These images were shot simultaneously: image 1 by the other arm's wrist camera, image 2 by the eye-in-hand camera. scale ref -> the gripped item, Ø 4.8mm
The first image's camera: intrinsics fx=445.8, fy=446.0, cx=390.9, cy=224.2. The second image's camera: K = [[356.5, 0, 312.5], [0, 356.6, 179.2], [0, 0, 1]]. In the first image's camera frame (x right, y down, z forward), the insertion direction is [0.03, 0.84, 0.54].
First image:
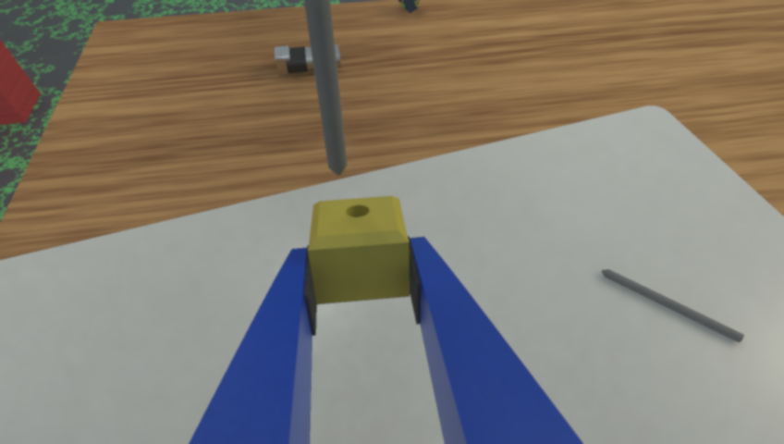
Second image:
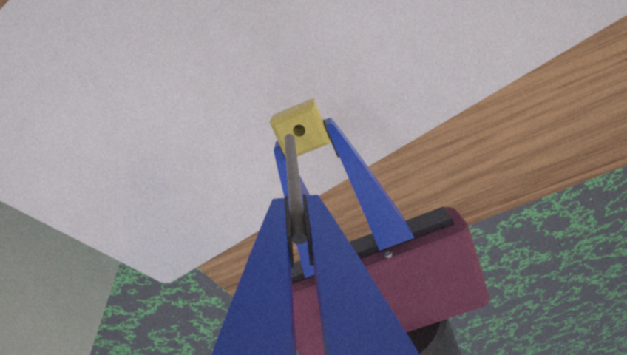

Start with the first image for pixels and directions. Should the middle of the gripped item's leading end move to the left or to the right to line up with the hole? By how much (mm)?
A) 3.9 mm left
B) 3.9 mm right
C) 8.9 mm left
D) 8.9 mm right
B

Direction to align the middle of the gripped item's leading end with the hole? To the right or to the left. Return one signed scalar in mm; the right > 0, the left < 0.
+3.9

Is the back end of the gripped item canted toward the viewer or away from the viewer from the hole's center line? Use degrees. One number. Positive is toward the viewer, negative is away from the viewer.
+14

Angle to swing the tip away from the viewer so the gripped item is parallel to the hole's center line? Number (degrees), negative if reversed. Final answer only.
-14

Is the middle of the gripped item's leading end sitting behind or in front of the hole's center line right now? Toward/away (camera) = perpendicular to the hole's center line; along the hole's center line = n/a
Behind

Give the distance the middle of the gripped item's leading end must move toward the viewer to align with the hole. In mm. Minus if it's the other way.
+1.9
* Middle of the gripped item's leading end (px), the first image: (338, 173)
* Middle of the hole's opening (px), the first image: (357, 210)
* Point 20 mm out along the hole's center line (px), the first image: (351, 138)
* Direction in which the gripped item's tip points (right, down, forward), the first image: [0.01, 0.69, 0.73]
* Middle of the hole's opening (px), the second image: (299, 130)
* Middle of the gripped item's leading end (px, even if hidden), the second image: (289, 135)
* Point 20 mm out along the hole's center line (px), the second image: (297, 141)
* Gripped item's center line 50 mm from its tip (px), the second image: (295, 201)
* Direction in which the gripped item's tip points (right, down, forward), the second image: [-0.10, -0.57, 0.82]
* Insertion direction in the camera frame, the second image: [-0.01, -0.37, 0.93]
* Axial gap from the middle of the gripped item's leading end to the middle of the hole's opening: 10.2 mm
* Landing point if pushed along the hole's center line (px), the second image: (290, 130)
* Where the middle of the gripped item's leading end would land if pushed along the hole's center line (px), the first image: (342, 208)
